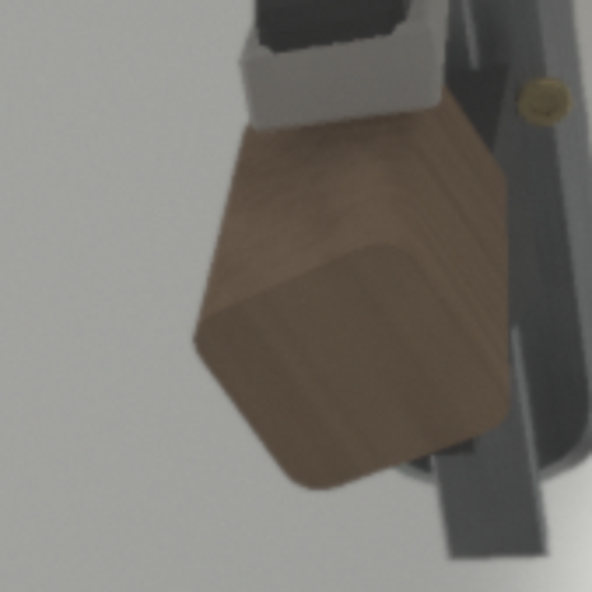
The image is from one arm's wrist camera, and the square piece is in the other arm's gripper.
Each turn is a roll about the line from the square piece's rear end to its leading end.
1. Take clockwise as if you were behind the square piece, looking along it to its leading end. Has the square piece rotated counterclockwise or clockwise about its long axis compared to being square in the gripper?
clockwise

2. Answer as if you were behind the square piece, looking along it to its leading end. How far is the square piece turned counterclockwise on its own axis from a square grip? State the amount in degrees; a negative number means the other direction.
-21

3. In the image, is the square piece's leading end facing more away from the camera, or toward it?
toward

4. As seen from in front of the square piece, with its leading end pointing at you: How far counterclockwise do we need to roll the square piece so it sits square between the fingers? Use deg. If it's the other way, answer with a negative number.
-21

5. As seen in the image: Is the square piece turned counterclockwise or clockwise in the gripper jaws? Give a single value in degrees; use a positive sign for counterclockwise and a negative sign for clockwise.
+21
